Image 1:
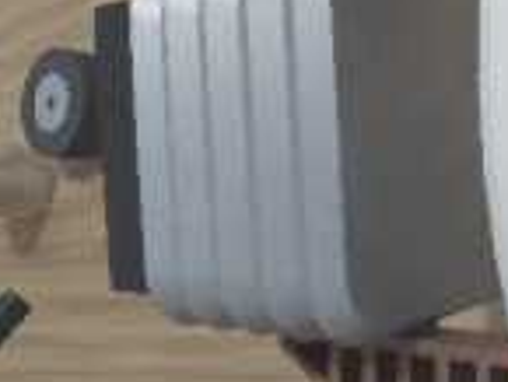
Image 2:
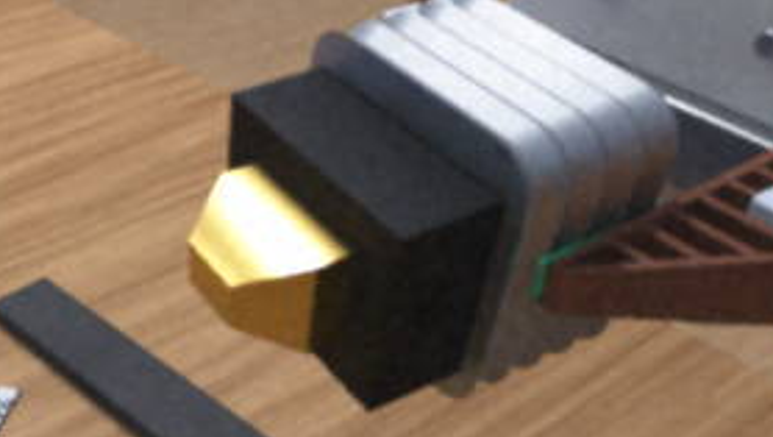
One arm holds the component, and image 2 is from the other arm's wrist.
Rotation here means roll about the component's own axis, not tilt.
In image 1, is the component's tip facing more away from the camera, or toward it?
Away
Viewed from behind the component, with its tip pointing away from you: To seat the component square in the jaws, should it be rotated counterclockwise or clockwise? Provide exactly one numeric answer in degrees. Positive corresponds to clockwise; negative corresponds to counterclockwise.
5
